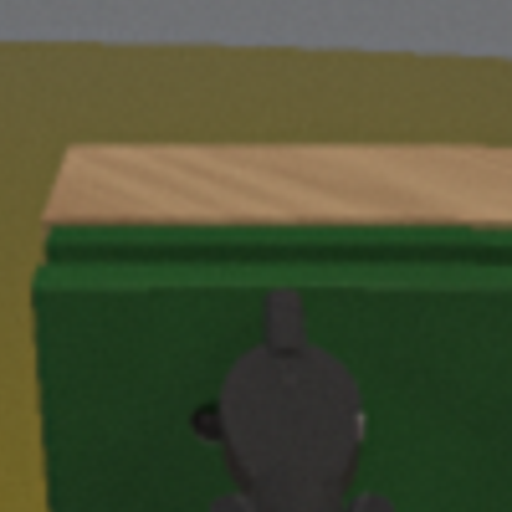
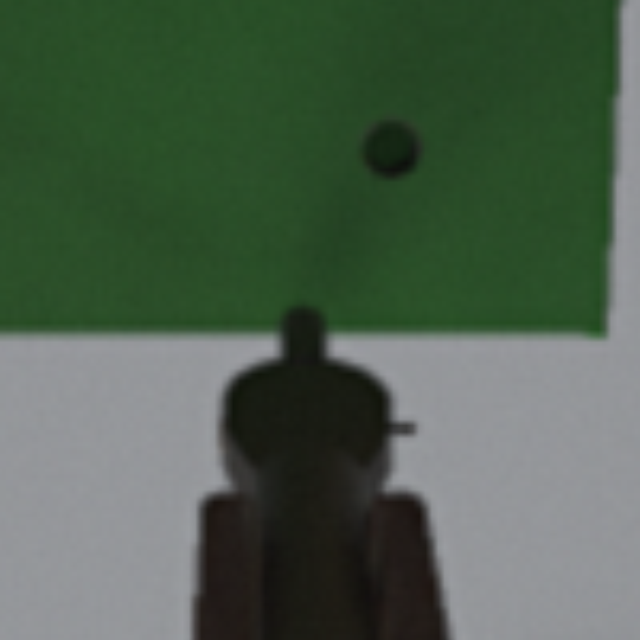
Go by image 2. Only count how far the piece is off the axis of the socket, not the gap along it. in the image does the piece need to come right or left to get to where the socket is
right
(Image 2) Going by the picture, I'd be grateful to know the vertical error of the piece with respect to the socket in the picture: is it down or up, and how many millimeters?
Down, 14 mm
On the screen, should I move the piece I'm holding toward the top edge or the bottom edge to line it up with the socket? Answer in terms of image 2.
top
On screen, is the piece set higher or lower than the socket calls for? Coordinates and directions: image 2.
lower
